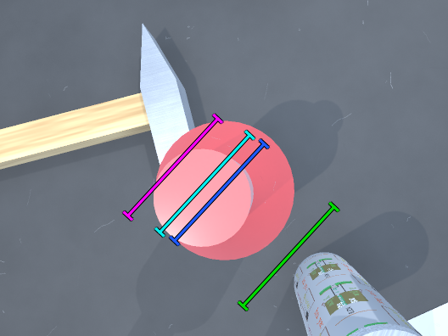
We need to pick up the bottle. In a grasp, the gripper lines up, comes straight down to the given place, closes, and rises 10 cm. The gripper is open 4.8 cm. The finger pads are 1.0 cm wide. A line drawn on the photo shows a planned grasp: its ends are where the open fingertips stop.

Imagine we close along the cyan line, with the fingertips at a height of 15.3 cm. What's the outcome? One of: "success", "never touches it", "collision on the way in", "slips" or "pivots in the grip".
success
